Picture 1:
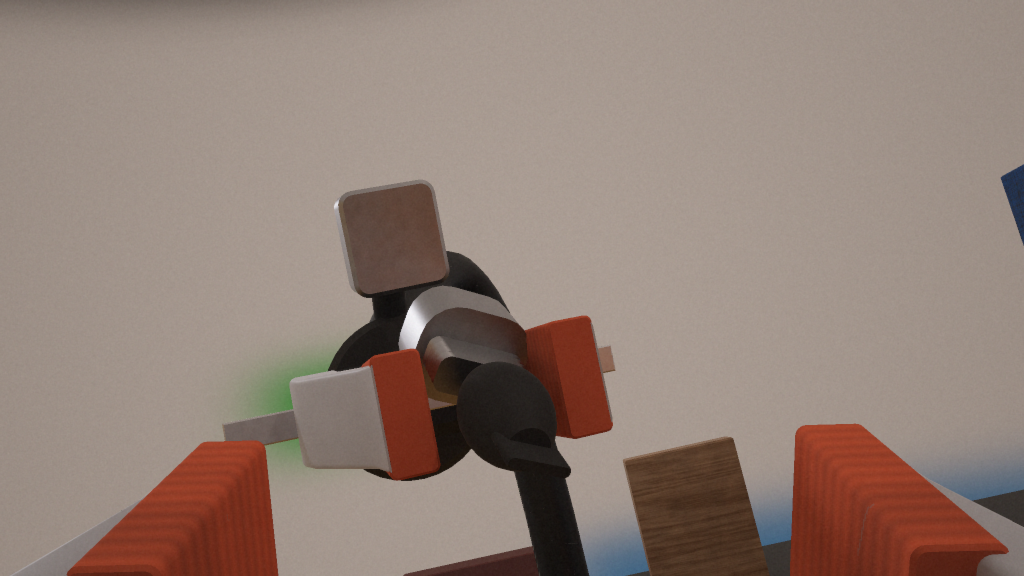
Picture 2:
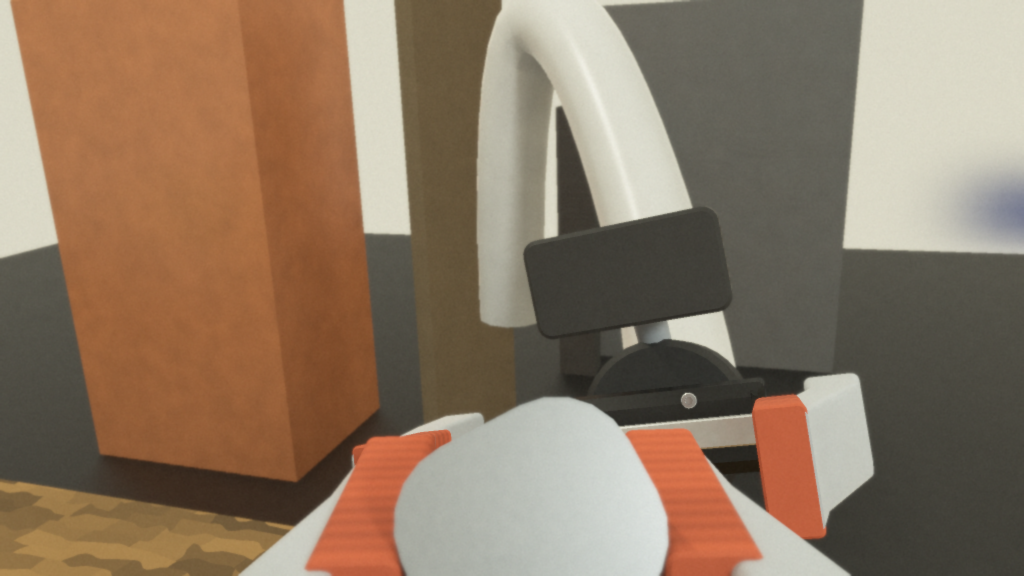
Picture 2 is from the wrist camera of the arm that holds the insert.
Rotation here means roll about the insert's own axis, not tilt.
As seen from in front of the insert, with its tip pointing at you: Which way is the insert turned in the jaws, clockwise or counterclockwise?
Clockwise

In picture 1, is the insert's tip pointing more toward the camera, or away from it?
Toward

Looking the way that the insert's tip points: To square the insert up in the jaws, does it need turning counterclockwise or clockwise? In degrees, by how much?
Clockwise, 25.9°

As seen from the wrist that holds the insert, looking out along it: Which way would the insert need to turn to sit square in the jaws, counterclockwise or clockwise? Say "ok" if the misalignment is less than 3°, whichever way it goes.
Clockwise

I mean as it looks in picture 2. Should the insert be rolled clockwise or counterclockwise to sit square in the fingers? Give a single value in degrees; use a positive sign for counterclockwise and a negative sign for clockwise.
-25.9
